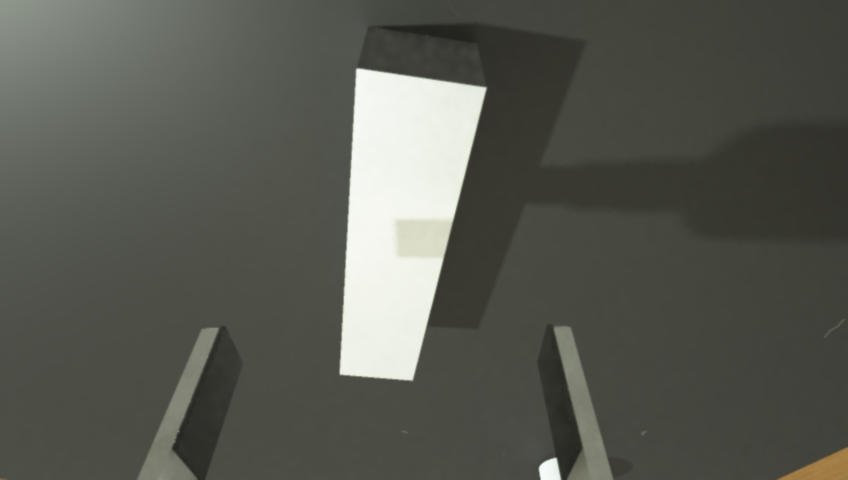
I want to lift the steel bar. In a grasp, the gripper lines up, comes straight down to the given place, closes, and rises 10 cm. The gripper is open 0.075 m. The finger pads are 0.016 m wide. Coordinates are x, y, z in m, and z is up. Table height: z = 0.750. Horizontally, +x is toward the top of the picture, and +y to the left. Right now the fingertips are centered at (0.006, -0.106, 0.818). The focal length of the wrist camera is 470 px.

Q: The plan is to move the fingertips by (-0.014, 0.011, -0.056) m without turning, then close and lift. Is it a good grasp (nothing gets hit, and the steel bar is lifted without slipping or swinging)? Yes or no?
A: Yes

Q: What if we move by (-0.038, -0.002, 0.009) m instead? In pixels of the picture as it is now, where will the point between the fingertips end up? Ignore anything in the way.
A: (399, 448)

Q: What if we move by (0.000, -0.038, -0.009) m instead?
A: (535, 314)

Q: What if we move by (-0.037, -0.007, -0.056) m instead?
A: (420, 278)

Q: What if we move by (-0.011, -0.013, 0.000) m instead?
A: (440, 368)

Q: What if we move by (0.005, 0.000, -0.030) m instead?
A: (392, 243)

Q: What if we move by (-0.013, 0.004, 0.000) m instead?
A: (373, 373)

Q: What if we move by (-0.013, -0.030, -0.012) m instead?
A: (500, 336)

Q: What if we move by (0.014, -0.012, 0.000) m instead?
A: (439, 308)
